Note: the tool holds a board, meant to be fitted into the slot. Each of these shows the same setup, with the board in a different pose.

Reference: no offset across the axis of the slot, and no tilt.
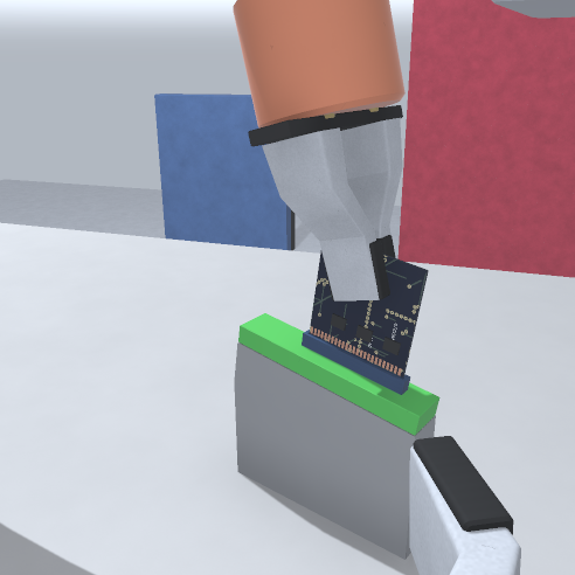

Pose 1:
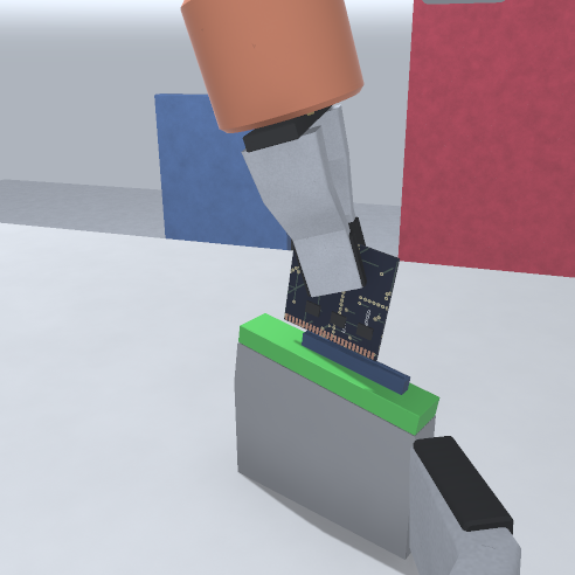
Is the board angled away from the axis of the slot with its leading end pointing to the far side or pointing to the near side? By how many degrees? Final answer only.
2 degrees to the far side

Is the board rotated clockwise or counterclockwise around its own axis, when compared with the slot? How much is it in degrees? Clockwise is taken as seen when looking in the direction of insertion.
4 degrees counterclockwise

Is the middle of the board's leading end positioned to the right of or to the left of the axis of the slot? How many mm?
13.1 mm left

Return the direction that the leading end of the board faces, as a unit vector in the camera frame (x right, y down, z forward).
[-0.11, 0.88, 0.45]

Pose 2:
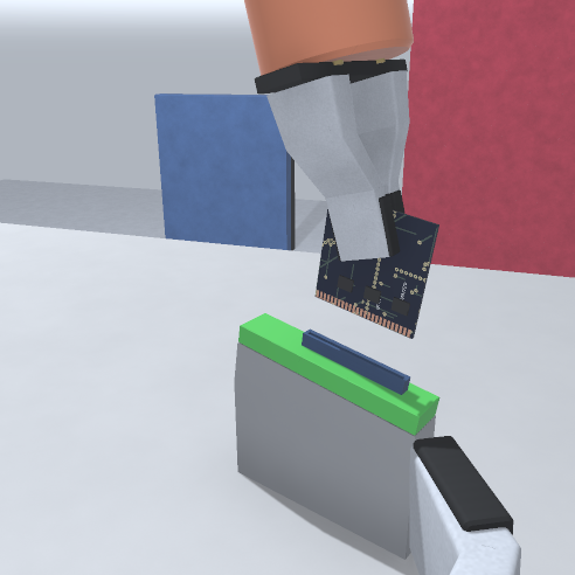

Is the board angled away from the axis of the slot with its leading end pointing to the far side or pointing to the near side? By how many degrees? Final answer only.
0 degrees

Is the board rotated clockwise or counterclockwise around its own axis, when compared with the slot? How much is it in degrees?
0 degrees

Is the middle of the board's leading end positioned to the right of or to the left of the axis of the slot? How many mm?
0.2 mm right

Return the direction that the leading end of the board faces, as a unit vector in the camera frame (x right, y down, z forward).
[-0.10, 0.90, 0.43]

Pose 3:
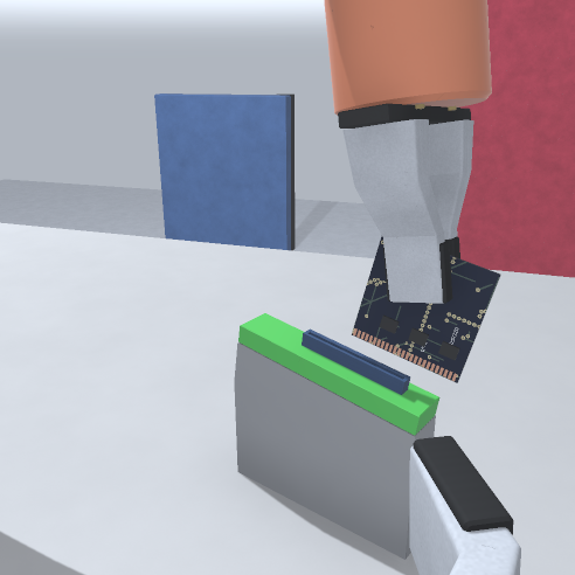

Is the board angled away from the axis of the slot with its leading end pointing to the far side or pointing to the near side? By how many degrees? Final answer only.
3 degrees to the near side

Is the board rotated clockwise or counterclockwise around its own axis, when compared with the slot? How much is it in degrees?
8 degrees counterclockwise

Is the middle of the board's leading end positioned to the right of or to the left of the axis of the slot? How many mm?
21.6 mm right

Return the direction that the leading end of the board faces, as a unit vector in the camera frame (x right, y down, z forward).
[-0.22, 0.90, 0.39]

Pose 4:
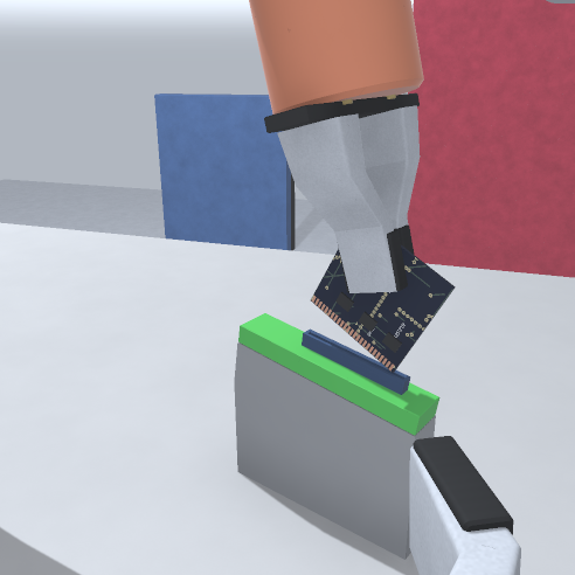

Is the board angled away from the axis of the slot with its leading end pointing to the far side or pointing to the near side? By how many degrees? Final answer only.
8 degrees to the far side

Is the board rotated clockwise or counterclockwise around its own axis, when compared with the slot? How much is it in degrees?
0 degrees

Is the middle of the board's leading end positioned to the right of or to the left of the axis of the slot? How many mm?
3.1 mm left

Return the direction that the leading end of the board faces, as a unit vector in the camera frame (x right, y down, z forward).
[-0.36, 0.74, 0.57]

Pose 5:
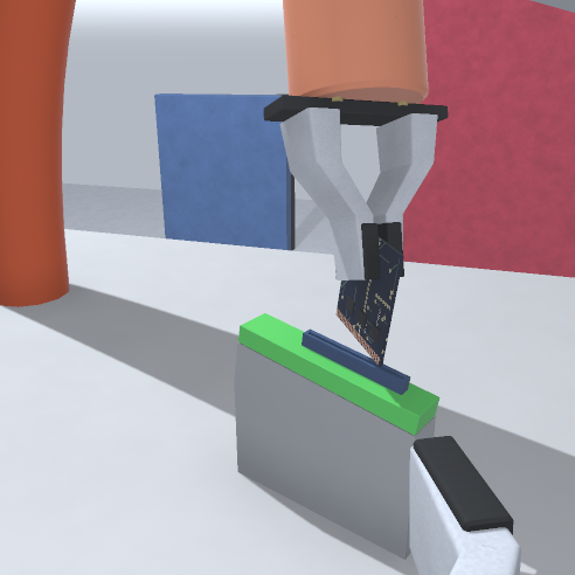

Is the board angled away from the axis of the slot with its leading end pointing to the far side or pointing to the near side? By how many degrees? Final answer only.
3 degrees to the near side

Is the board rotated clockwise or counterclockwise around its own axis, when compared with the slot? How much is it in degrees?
35 degrees clockwise

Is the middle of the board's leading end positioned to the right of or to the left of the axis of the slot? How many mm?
0.0 mm

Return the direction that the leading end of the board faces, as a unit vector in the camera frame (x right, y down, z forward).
[-0.11, 0.92, 0.38]
